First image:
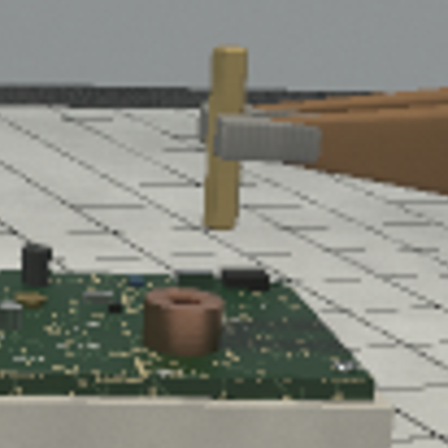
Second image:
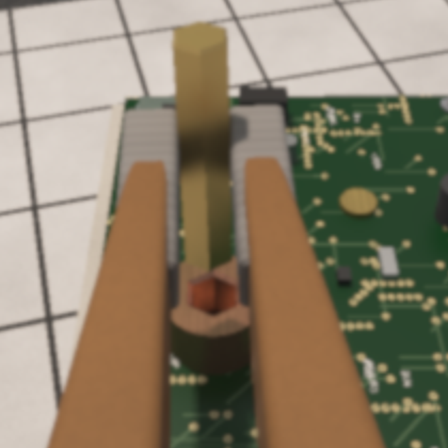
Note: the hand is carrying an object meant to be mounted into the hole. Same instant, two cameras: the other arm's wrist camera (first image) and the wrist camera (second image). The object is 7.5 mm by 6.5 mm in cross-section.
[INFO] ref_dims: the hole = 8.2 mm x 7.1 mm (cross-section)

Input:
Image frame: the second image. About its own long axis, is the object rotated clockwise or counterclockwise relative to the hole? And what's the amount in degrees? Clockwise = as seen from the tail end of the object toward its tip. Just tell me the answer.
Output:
counterclockwise, 2°

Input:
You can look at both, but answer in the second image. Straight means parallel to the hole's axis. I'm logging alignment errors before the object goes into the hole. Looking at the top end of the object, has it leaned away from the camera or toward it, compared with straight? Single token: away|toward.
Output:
away

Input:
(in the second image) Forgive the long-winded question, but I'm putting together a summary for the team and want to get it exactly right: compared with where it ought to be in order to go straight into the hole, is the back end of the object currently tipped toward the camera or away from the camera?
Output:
Away

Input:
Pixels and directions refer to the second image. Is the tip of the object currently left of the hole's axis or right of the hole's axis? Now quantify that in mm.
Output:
left, 0.6 mm

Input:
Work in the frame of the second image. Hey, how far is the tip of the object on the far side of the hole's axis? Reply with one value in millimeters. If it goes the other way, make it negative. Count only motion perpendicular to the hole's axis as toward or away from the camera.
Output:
-6.1

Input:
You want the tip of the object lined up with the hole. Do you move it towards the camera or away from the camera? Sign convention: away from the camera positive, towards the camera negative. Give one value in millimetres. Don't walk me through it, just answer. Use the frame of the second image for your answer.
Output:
6.1

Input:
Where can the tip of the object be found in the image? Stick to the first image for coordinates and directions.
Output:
[220, 226]

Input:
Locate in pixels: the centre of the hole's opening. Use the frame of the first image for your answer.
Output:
[184, 298]

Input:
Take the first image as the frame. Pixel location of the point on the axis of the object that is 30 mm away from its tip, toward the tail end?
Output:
[228, 79]

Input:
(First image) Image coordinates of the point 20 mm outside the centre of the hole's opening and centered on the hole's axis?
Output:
[192, 204]

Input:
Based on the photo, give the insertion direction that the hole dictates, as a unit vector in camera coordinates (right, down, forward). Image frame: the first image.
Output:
[-0.10, 0.92, 0.38]

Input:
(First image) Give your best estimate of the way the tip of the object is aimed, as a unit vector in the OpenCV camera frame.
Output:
[-0.06, 0.92, 0.39]

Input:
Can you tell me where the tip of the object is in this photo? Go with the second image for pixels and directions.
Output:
[208, 254]

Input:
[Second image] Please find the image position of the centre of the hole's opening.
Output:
[213, 292]

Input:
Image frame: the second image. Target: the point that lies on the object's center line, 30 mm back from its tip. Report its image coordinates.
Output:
[201, 78]

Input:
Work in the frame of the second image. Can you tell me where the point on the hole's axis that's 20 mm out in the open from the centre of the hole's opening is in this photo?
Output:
[211, 202]

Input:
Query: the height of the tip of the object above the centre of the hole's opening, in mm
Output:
15.7 mm

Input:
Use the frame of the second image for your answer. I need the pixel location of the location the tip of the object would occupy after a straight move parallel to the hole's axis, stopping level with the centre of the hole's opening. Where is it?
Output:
[210, 324]

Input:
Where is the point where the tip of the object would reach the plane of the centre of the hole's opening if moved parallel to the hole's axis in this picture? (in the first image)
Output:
[213, 300]

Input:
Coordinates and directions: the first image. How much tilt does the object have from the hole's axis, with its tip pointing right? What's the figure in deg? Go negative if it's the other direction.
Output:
2
